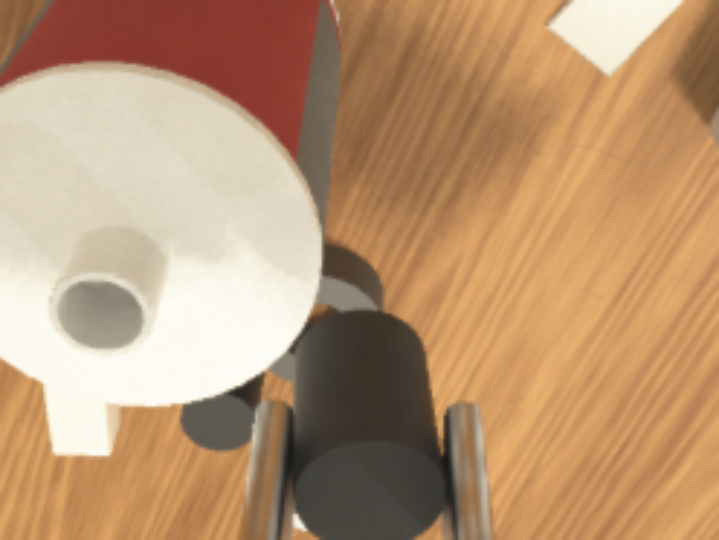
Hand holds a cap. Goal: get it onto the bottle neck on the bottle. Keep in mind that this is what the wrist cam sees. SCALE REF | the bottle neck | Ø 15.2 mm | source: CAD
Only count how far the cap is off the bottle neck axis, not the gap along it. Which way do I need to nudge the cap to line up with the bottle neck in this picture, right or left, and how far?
Left, 36.9 mm
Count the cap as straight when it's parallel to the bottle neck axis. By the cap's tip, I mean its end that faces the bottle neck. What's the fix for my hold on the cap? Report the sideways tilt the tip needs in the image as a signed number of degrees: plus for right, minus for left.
4°
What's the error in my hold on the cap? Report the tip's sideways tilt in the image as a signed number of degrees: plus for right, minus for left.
-4°
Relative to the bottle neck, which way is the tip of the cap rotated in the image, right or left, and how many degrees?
Left, 4 degrees
